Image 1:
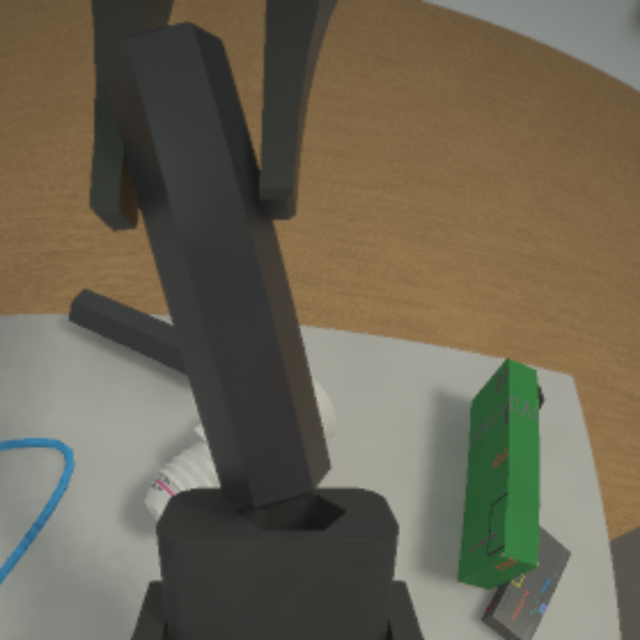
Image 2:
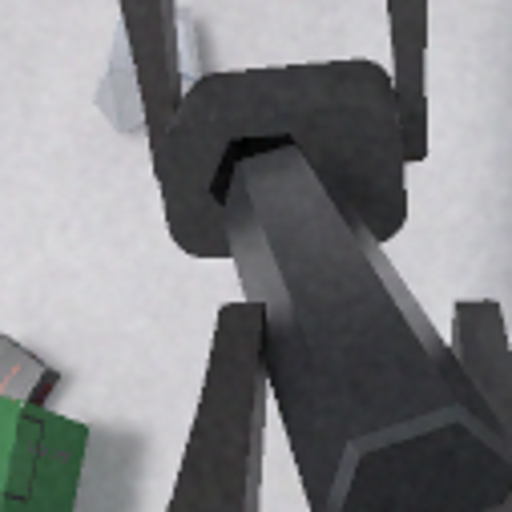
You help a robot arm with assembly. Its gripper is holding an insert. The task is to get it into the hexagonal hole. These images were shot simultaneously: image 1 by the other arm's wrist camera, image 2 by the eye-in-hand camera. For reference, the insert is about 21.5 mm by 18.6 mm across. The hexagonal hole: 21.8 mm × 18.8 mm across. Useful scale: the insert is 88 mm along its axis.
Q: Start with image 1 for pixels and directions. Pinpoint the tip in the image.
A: [279, 487]
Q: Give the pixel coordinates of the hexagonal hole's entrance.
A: [291, 511]
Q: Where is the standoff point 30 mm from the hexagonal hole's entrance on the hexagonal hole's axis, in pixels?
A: [293, 354]
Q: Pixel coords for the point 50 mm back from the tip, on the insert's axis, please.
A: [210, 227]
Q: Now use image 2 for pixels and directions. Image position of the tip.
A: [278, 198]
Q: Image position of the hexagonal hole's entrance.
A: [266, 185]
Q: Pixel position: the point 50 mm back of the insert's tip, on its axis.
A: [339, 326]
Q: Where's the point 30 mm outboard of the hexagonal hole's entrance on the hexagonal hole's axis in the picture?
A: [249, 258]
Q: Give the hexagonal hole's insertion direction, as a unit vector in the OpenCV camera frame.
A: [0.00, -0.41, 0.91]
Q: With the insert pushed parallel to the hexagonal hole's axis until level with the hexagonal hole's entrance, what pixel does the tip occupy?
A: [280, 189]
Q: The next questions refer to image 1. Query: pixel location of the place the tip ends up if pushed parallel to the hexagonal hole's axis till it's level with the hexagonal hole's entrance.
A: [279, 509]
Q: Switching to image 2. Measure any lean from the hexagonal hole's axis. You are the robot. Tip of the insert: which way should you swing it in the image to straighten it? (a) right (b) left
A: a
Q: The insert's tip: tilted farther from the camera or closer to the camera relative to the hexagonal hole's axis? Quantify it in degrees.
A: Farther, 6 degrees
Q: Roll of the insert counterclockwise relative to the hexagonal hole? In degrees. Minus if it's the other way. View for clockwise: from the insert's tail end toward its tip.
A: 8
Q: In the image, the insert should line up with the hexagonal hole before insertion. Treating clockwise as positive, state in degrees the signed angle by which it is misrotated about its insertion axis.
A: -8°
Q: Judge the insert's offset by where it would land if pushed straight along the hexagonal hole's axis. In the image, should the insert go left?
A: Yes
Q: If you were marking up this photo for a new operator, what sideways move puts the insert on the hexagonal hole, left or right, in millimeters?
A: Left, 2.6 mm
